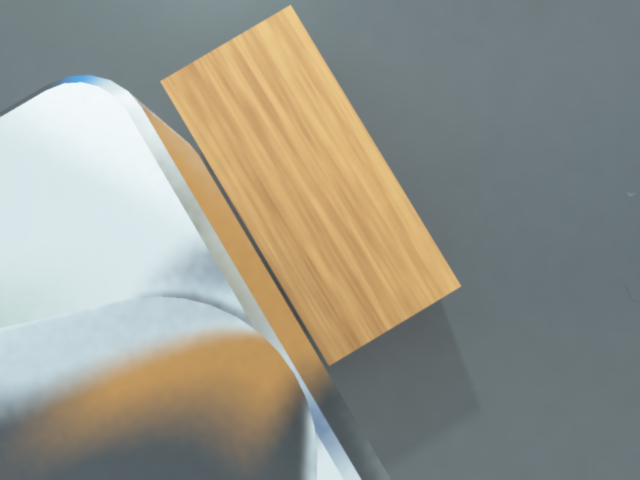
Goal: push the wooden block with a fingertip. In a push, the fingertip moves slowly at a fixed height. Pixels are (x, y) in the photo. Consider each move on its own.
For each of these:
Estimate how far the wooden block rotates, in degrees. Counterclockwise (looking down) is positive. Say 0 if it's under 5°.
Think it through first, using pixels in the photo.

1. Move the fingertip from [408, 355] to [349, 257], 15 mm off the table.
Center of mass: [310, 190]
The line of the push goes through the center of mass.
That leaves almost no lever to turn it.
Answer: 0

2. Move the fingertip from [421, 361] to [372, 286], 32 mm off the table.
Center of mass: [310, 190]
The line of the push goes through the center of mass.
That leaves almost no lever to turn it.
Answer: 0
